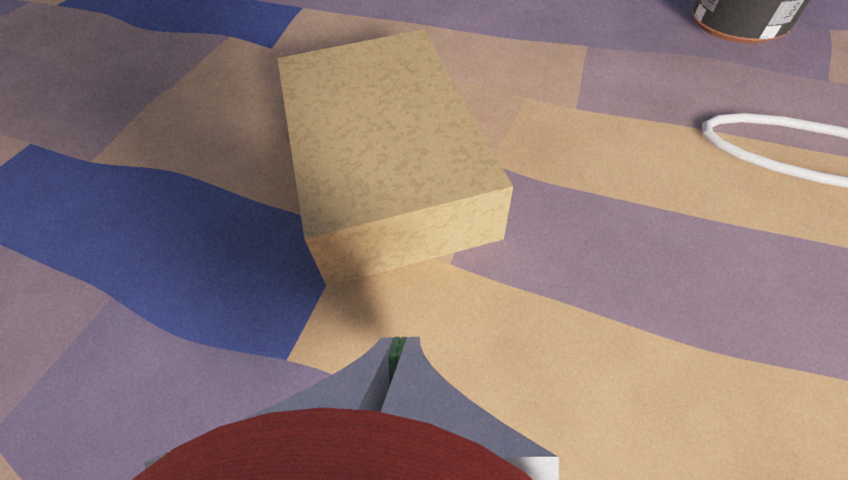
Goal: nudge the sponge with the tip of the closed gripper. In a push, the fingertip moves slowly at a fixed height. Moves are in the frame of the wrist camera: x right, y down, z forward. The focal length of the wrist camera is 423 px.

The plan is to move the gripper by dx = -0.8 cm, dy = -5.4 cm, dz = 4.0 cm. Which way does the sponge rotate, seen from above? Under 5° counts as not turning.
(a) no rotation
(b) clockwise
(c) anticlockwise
a

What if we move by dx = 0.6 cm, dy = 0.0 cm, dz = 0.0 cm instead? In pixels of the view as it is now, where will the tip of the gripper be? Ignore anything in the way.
[422, 364]
